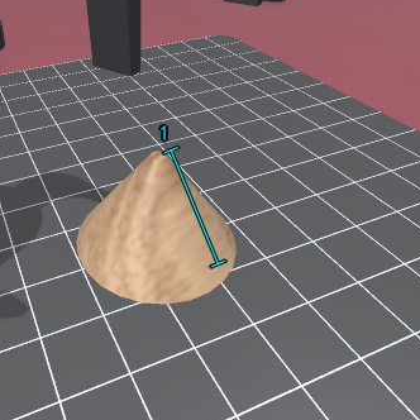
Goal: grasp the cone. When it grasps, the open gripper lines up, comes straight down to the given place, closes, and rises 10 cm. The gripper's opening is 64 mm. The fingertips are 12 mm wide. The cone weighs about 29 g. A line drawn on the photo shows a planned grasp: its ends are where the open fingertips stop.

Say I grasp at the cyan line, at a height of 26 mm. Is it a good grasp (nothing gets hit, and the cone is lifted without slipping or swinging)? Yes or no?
No
